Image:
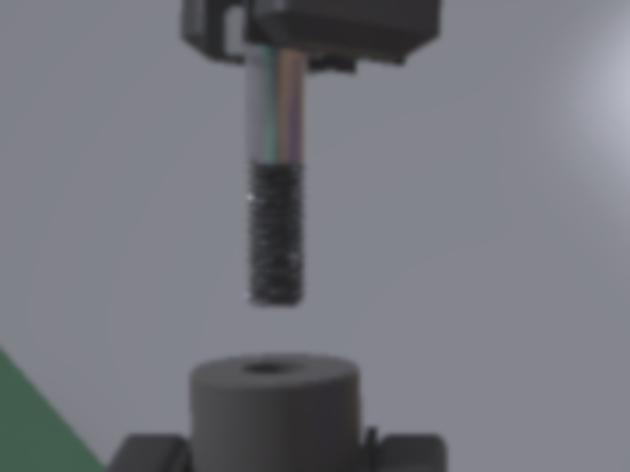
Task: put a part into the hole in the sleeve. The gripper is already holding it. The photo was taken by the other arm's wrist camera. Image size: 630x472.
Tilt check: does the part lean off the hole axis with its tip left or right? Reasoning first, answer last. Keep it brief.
Tip at (275, 302)
20 mm back along its center line: (275, 97)
If it were straight, that would be at (269, 96)
The difference has a component of 6.3 px right
At about 10.54 px/mm, that's 6.3 / 10.54 = 0.6 mm
Its tail end leans asin(0.6 / 20) = 2° that way, so its tip points left
Answer: left

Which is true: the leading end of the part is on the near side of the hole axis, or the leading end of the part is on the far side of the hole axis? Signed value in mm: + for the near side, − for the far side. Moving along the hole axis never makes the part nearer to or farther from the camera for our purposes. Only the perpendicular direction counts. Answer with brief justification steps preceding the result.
Tip at (275, 302), hole at (275, 367)
Gap along the axis ≈ 6.6 mm
Pushed straight in, it lands at (278, 367)
Its miss has a component of 0.3 px to the far side
Scale that way ≈ 1.84 px/mm
Offset = 0.3 / 1.84 = 0.2 mm
Answer: -0.2

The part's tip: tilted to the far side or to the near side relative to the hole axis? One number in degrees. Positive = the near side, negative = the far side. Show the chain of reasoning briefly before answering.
If it were straight, the part would be seen about 82° from end-on
It's seen about 77° from end-on
Its tail end leans 82 - 77 = 5° to the near side, so its tip points to the far side
Answer: -5

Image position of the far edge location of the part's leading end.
(275, 295)

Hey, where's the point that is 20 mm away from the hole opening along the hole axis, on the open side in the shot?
(268, 166)

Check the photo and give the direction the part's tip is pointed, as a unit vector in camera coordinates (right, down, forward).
[-0.04, 0.96, 0.28]
